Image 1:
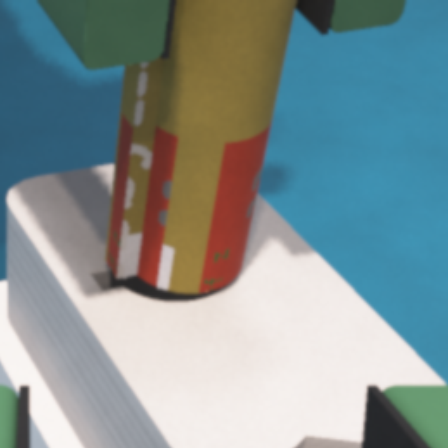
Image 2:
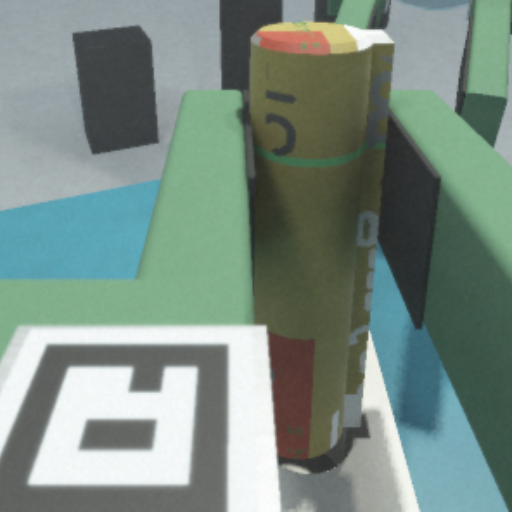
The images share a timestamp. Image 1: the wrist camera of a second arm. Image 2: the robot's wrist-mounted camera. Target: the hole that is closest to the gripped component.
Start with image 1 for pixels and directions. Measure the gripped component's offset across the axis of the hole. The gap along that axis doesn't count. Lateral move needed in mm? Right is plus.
-1.9 mm

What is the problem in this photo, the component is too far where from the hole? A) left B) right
B

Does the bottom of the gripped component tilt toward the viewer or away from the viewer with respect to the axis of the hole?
Away

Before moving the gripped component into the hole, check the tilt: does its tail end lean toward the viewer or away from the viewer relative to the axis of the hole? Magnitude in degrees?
6° toward

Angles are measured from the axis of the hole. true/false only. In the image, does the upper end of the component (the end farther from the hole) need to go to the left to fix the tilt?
true

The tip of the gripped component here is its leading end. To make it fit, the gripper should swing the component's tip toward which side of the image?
Right

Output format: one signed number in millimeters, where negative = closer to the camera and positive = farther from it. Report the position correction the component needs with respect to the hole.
-0.7

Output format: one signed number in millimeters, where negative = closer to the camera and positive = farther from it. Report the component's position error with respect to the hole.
0.7
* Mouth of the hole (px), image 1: (170, 266)
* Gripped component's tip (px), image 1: (182, 260)
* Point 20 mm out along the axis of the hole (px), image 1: (181, 155)
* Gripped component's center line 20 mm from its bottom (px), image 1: (199, 155)
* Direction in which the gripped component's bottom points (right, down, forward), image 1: [-0.04, 0.69, 0.72]
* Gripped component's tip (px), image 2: (294, 421)
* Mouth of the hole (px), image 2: (304, 426)
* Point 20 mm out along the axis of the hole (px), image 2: (308, 353)
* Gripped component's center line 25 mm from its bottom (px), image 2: (298, 319)
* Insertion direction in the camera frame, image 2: [0.01, 0.91, 0.42]
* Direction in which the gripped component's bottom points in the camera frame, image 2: [0.00, 0.94, 0.33]
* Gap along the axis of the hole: 1.0 mm
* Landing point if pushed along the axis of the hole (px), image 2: (294, 425)
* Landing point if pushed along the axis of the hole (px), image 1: (182, 265)
